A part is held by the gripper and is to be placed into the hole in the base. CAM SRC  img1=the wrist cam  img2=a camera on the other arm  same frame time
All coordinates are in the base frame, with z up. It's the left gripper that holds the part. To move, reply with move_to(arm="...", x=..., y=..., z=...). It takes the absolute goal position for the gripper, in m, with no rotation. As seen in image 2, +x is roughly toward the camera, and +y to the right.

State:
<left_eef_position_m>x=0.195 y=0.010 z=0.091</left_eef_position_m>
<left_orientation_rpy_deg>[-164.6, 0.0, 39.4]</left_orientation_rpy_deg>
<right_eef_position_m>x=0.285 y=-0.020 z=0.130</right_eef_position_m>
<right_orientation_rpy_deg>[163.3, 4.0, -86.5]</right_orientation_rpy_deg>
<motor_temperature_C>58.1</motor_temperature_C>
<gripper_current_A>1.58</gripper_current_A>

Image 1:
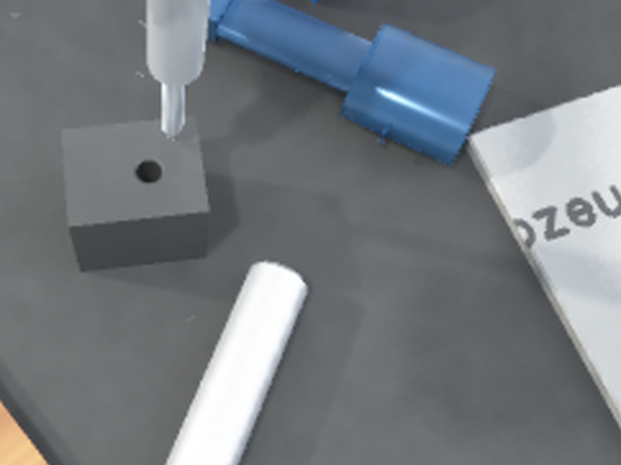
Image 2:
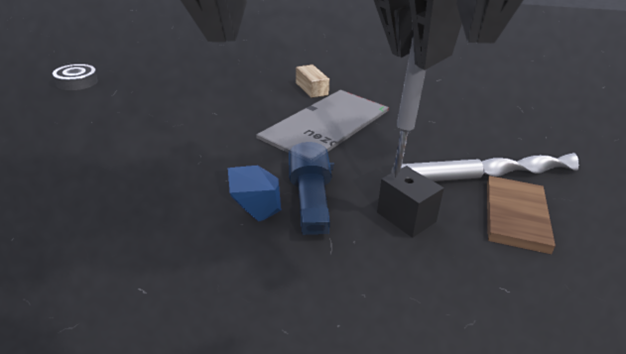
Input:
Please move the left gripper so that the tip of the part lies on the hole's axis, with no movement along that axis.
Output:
move_to(arm="left", x=0.194, y=0.017, z=0.091)
